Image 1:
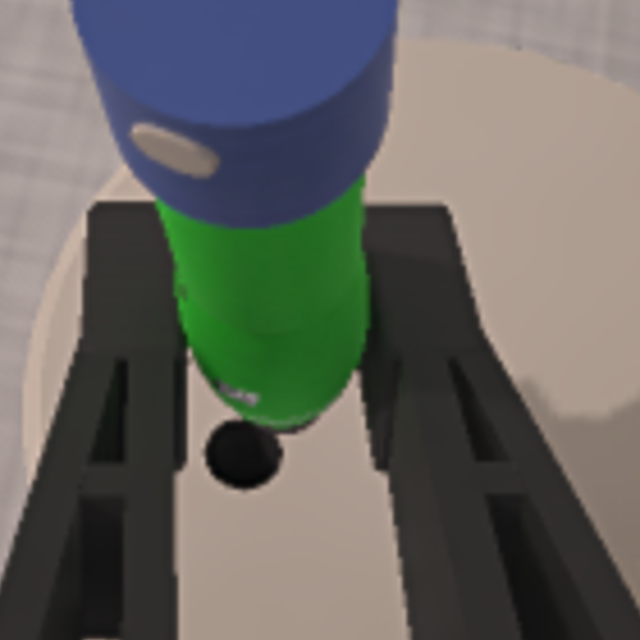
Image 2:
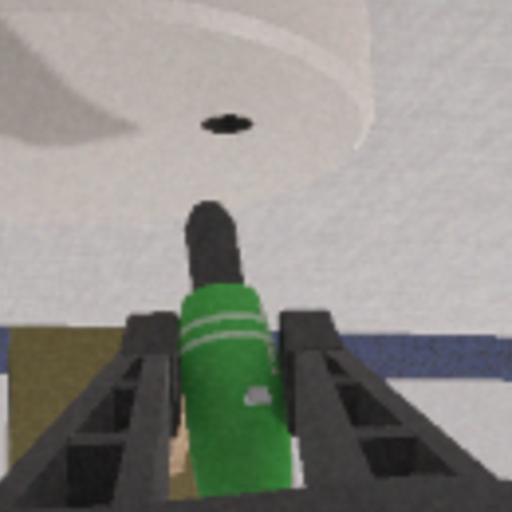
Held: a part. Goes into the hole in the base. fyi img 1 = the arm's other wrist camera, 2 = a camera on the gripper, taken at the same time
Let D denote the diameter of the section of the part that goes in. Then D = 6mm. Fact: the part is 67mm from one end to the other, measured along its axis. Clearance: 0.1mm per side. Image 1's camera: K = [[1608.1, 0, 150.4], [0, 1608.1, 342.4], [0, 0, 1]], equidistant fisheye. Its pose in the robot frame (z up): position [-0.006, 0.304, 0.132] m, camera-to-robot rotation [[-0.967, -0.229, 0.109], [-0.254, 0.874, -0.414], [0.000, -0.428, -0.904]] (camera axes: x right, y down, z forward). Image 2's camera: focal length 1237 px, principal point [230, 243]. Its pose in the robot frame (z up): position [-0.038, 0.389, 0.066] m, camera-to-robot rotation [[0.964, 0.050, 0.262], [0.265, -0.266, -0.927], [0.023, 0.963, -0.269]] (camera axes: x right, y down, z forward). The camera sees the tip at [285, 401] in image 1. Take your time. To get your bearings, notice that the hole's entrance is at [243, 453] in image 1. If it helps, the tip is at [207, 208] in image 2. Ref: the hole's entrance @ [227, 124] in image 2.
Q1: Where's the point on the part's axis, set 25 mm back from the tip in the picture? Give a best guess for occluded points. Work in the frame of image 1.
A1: [274, 308]
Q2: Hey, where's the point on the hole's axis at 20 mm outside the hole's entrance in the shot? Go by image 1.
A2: [258, 346]
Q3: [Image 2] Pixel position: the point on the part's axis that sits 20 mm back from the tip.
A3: [229, 369]
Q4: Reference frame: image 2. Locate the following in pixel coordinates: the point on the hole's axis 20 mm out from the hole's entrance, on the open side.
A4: [231, 289]
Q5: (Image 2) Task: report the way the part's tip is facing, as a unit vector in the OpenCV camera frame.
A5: [-0.13, -0.89, 0.44]
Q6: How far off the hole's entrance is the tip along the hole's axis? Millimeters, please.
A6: 10.2 mm
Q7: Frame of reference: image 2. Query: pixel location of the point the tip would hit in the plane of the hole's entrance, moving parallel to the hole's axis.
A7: [205, 125]
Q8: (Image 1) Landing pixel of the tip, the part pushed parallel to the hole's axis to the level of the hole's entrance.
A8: [275, 452]
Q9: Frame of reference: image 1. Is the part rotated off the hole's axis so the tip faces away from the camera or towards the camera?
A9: Away
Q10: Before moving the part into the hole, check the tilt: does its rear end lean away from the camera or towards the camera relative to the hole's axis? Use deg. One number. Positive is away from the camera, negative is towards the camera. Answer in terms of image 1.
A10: -11
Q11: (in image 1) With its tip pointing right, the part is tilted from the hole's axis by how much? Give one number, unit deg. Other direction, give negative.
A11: 4
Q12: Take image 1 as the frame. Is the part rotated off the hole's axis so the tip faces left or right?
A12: Right
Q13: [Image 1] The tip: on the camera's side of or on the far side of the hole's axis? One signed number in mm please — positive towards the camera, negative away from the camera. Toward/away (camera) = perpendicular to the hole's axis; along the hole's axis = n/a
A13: -0.5
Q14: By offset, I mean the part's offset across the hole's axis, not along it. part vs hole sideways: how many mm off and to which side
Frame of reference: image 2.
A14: 2.6 mm, left
